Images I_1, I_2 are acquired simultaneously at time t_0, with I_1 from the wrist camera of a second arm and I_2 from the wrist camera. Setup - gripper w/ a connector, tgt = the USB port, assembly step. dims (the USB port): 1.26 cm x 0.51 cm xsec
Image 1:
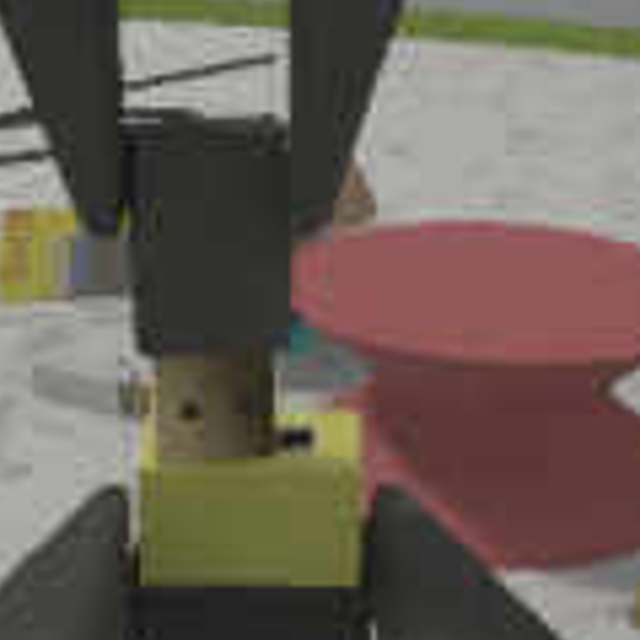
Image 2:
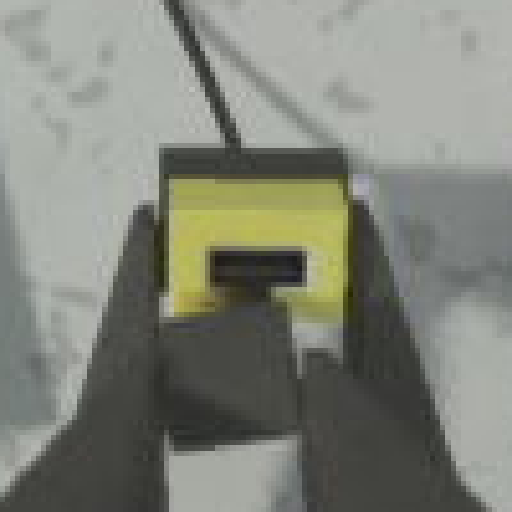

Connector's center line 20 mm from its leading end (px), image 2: (229, 364)

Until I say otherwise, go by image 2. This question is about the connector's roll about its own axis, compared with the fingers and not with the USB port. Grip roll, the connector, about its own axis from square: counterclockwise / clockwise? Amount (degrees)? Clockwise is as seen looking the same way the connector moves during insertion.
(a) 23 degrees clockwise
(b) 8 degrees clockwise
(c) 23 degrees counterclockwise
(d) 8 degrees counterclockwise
d
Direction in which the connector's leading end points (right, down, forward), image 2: [-0.03, -0.45, 0.89]
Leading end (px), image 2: (228, 301)
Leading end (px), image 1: (215, 453)
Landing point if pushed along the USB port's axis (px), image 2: (228, 300)
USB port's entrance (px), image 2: (257, 267)

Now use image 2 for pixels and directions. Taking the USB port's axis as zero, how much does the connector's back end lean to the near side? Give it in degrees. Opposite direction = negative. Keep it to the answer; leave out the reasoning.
0
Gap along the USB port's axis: 0 mm

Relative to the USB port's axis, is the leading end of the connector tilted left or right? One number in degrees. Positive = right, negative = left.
1
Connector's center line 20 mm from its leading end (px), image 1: (209, 262)
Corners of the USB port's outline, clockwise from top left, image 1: (192, 426), (314, 428), (313, 449), (188, 447)
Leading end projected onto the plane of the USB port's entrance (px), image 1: (215, 455)

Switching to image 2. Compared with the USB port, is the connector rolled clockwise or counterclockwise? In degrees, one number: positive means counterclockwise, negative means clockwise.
10

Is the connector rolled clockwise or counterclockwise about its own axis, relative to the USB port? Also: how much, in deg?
10 degrees counterclockwise

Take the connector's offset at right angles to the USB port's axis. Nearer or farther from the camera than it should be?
farther

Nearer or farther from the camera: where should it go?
nearer
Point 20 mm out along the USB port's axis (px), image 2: (264, 328)
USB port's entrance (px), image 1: (252, 437)
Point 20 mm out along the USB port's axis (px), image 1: (251, 250)

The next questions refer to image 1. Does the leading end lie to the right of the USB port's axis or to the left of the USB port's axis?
Left
